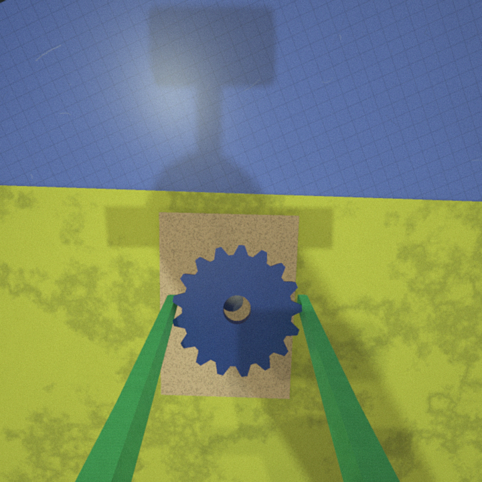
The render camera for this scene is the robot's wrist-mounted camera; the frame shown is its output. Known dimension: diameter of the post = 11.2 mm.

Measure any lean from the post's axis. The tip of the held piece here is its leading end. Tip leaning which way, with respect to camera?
Away from the camera.
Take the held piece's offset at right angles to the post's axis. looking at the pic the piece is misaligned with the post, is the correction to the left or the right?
to the left
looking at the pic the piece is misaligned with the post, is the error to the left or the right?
to the right
